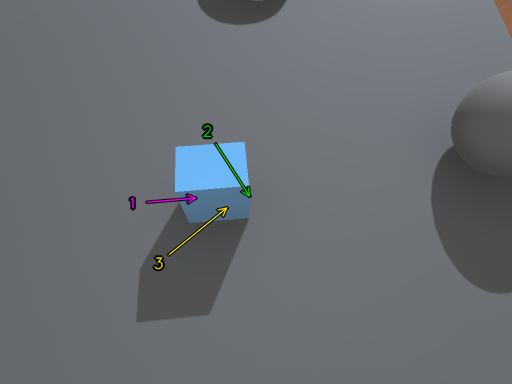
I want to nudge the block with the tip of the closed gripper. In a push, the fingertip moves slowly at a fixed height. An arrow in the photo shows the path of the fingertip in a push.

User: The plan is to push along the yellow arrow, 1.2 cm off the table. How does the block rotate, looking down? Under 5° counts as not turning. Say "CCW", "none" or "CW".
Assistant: CCW

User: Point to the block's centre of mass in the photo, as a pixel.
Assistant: (215, 184)
